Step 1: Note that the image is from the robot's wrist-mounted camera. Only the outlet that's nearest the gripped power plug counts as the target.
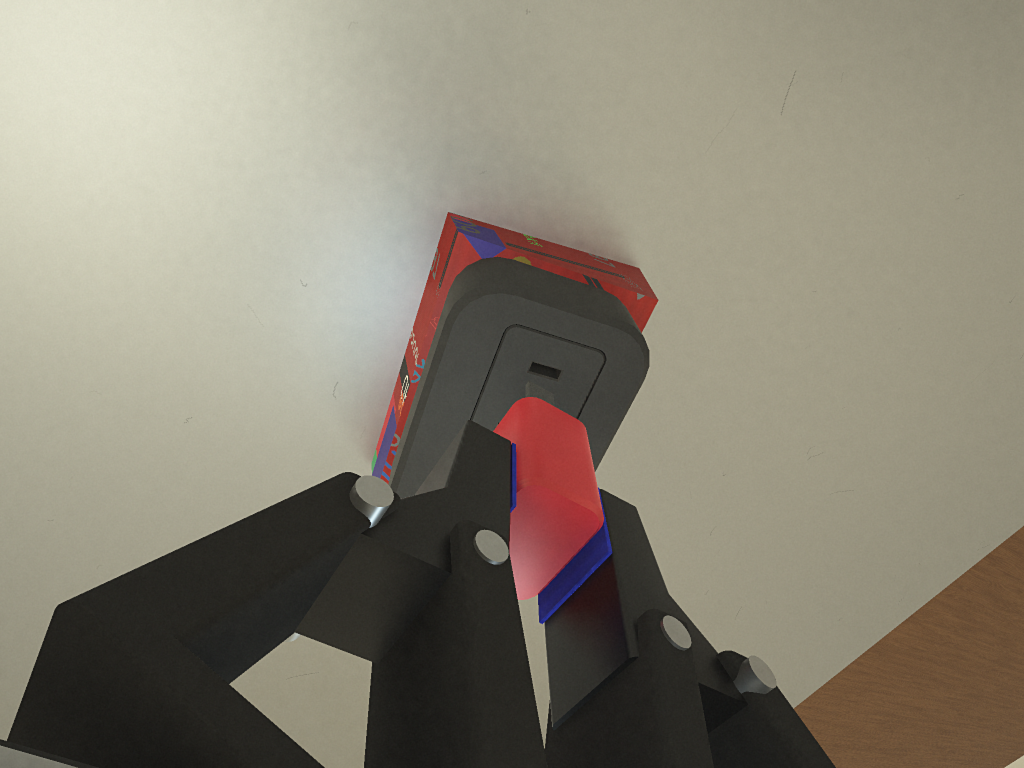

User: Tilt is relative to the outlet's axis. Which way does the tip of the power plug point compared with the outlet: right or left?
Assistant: Right
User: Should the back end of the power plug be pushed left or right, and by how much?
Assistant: Right, 3°
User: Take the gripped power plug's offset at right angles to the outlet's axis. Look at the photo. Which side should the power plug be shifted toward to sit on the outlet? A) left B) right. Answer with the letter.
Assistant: B
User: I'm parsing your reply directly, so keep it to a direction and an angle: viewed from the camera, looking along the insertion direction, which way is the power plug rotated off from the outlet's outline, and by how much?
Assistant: clockwise 12°
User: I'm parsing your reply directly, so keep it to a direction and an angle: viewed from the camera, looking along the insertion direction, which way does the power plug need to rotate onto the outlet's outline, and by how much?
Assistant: counterclockwise 12°
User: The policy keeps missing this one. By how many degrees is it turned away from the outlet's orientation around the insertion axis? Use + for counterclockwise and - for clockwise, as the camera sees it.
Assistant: -12°
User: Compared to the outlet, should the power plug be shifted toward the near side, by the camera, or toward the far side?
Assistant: Toward the far side, 1 mm.
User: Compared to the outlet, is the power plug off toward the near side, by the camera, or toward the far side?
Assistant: Toward the near side, 1 mm.
